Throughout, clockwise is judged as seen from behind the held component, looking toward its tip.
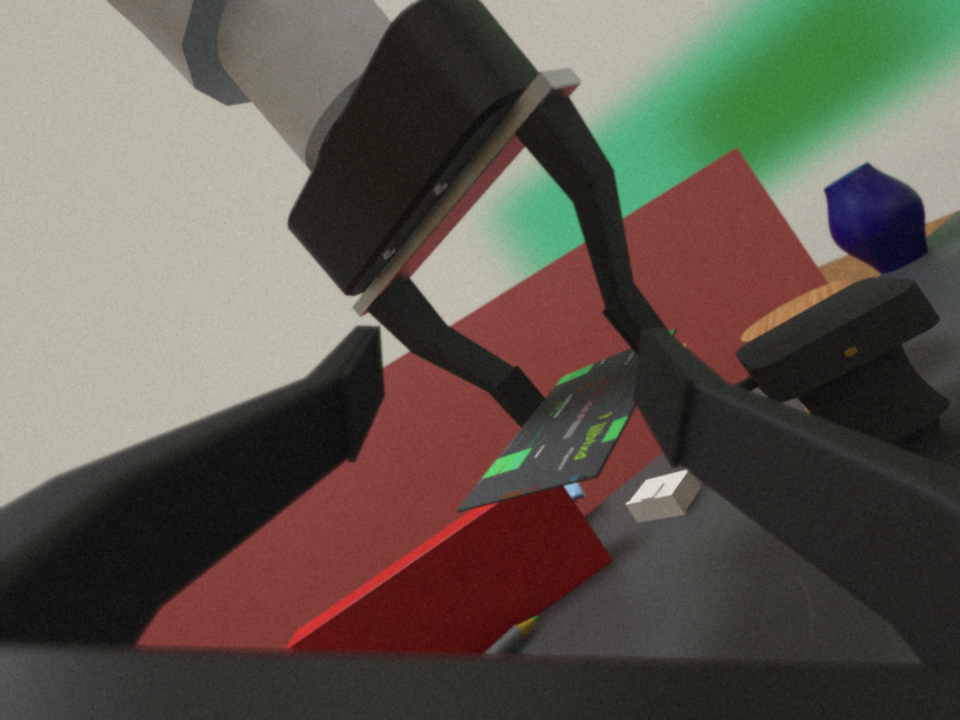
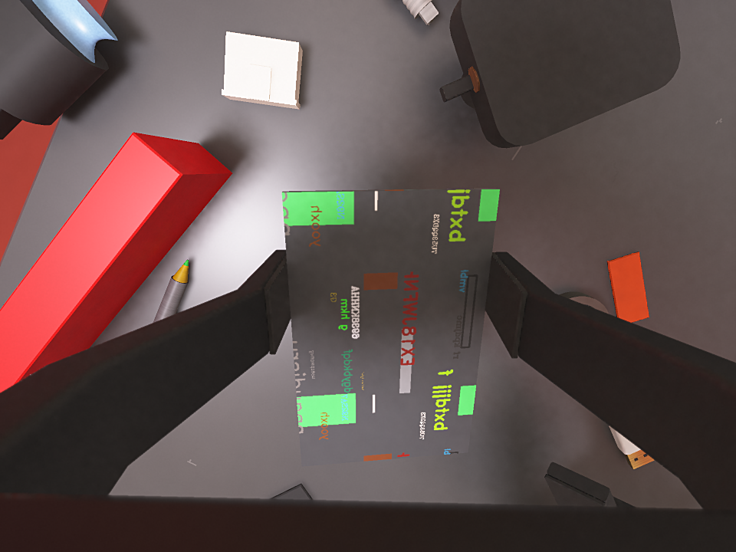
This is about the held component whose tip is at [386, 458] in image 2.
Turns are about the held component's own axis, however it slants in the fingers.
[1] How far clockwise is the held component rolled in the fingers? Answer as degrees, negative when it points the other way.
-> -7.6
